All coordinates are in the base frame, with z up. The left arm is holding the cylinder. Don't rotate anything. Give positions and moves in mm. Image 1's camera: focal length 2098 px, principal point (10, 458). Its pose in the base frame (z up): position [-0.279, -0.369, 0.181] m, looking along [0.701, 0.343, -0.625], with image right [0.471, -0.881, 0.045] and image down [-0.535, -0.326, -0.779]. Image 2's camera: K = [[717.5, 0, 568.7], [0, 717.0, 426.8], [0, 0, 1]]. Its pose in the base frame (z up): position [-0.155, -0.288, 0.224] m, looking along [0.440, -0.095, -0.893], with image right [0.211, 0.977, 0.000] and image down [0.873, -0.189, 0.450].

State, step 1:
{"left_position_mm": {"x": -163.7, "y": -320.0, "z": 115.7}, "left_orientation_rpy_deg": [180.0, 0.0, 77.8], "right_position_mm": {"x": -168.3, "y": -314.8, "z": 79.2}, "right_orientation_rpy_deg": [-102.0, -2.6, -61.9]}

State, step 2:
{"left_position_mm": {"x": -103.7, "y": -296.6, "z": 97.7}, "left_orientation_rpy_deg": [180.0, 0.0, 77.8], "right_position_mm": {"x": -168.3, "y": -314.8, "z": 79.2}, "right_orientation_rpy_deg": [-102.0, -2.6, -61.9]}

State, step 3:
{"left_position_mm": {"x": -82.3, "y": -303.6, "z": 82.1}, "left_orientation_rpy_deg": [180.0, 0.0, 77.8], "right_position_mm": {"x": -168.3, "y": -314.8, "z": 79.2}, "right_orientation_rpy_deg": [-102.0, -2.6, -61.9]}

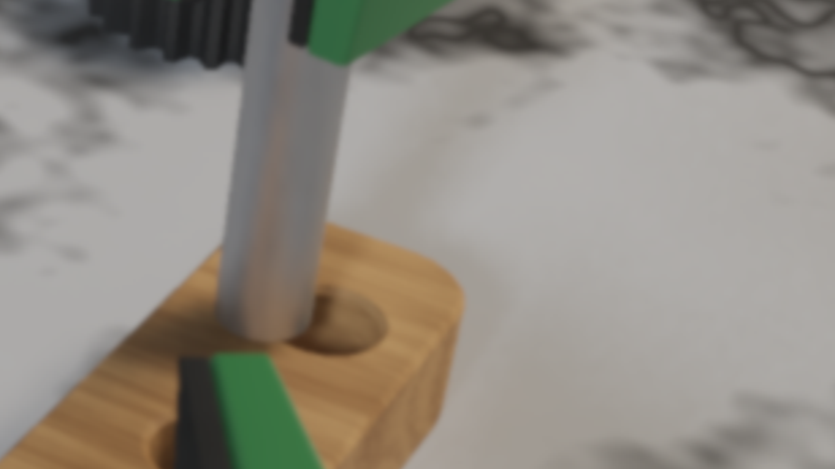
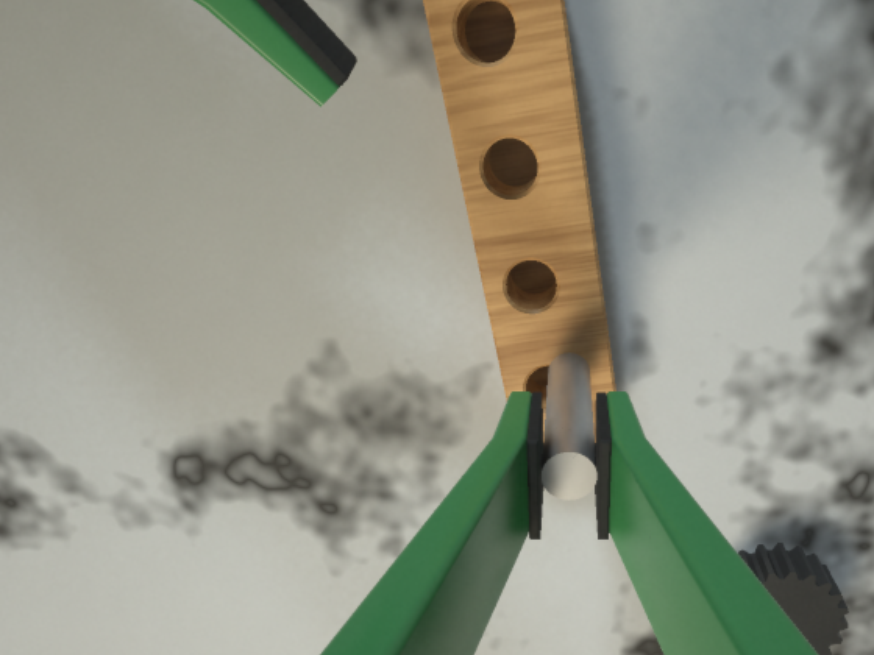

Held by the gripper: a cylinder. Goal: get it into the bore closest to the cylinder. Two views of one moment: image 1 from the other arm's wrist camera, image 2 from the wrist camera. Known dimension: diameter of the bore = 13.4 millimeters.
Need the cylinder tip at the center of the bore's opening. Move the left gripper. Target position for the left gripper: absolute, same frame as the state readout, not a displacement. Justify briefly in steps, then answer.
Now at {"x": -82.3, "y": -303.6, "z": 82.1}
Move by {"x": 4.3, "y": -6.5, "z": -1.1}
x: -82.3 + 4.3 = -78.0
y: -303.6 - 6.5 = -310.1
z: 82.1 - 1.1 = 81.0
Final answer: {"x": -78.0, "y": -310.1, "z": 81.0}
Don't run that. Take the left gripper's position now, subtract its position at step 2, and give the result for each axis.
{"x": 21.4, "y": -7.0, "z": -15.6}
